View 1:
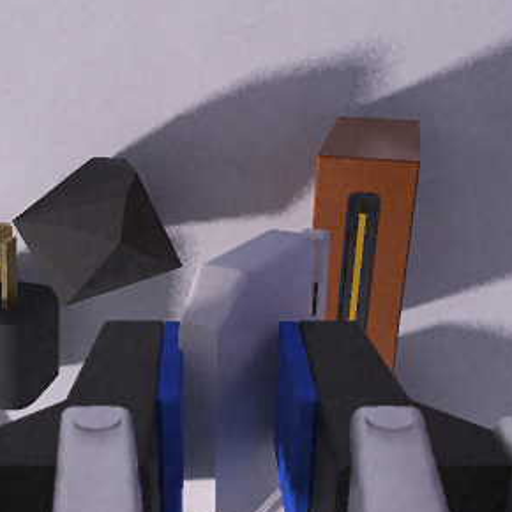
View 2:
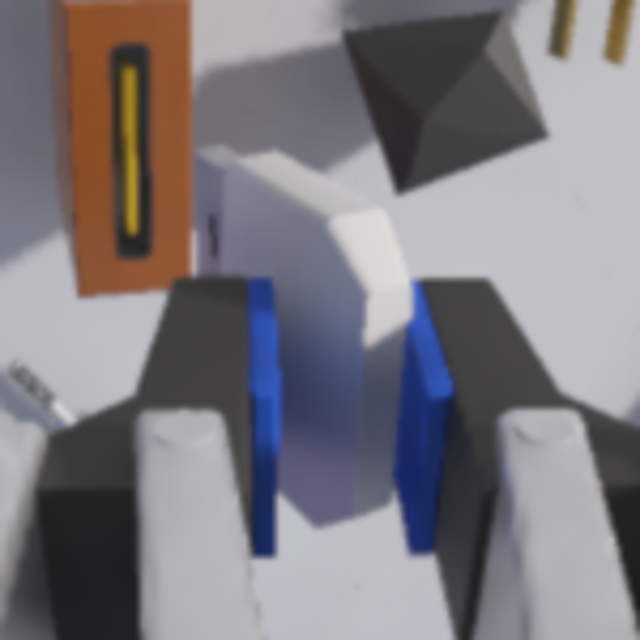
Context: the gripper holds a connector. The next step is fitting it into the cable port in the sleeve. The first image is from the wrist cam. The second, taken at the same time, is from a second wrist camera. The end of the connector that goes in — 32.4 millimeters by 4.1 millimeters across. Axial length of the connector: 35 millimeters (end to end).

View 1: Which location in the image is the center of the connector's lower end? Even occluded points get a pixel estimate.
(312, 331)

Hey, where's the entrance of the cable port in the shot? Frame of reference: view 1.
(355, 281)

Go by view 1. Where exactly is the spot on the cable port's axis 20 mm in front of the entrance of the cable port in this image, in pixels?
(348, 317)

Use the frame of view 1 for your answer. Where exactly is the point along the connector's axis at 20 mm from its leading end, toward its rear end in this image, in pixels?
(254, 378)

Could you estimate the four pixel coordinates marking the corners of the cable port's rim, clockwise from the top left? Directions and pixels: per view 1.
(351, 194), (377, 196), (359, 361), (335, 359)

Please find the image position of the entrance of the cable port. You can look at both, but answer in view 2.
(132, 154)

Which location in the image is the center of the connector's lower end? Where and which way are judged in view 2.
(210, 273)

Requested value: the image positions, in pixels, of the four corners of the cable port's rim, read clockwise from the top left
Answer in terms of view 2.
(113, 48), (146, 46), (149, 254), (119, 257)

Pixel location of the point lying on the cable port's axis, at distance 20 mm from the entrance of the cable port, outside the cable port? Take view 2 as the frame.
(150, 201)

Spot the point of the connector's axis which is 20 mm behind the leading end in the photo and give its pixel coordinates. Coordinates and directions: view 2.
(298, 341)

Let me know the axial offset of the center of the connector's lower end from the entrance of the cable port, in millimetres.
36.7

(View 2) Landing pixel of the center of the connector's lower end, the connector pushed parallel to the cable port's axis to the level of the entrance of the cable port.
(164, 174)

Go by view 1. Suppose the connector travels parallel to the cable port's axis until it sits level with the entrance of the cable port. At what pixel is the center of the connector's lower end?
(332, 262)

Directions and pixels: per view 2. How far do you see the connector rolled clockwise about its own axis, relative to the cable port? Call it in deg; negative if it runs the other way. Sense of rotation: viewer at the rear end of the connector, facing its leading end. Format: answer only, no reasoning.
-1.2

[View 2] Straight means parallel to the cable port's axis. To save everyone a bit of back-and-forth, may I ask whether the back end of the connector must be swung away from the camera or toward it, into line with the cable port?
Toward

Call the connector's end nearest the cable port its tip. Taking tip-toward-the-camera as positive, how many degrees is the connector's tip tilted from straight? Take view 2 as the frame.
6.4 degrees

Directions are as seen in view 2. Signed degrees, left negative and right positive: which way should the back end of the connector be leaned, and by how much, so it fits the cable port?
-16.3°

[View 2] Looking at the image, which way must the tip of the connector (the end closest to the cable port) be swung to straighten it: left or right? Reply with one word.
right

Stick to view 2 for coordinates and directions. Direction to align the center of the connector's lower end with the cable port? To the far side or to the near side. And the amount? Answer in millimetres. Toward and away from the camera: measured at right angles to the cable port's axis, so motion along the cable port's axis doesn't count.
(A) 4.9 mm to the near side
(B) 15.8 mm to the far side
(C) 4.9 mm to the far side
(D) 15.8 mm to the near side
A

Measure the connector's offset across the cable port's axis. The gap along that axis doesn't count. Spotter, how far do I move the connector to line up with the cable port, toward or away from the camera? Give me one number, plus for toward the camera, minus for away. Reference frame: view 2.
+4.9 mm

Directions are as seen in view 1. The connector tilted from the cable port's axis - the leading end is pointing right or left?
Right

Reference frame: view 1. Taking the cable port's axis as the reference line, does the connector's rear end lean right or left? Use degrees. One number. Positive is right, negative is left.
-17.3

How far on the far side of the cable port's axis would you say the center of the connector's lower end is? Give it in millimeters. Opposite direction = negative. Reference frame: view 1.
-2.7

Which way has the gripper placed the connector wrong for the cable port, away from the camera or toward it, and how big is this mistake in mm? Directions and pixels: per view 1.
Toward the camera, 2.7 mm.
